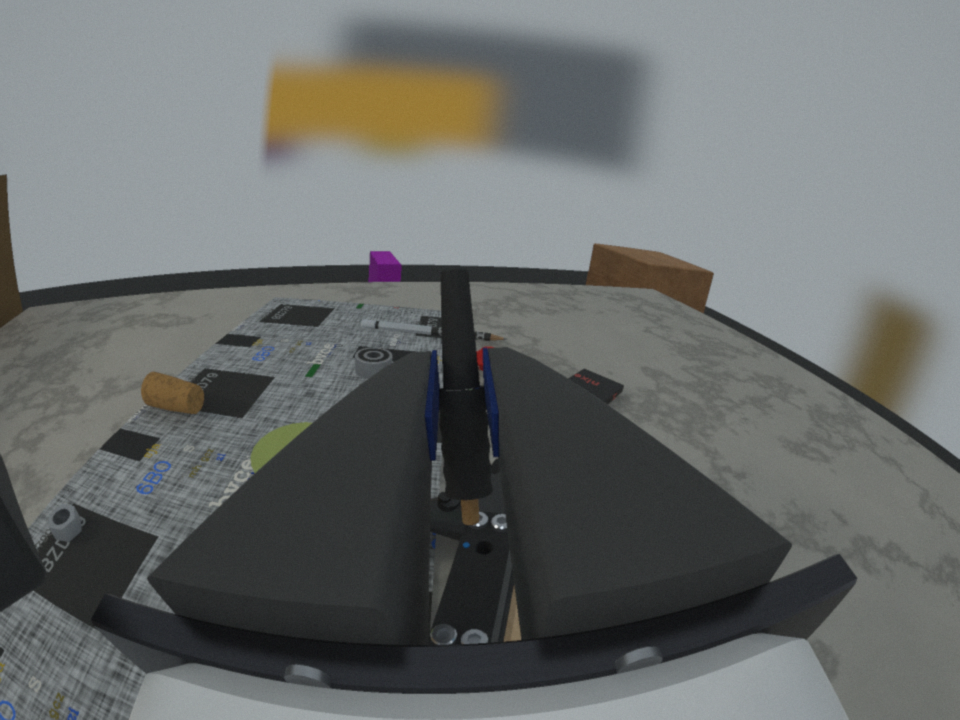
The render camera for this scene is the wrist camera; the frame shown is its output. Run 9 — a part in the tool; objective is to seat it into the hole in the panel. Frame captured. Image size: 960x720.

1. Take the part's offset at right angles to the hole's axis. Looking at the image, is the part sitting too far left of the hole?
Yes

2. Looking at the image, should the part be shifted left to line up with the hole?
No

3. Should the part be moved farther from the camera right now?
No

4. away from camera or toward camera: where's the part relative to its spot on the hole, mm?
away from camera, 1 mm

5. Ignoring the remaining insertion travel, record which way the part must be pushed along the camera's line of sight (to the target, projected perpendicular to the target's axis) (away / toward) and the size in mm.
Toward, 1 mm

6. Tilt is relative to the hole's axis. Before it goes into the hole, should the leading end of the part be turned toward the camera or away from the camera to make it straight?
away
